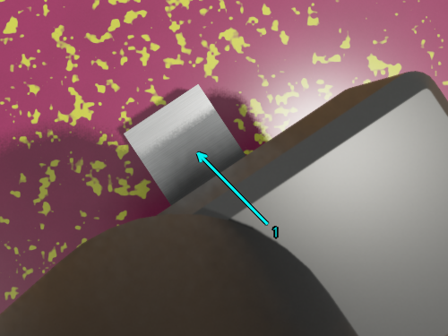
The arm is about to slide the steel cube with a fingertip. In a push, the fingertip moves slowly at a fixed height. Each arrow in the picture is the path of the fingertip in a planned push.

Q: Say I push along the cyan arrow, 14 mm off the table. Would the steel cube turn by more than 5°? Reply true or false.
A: false
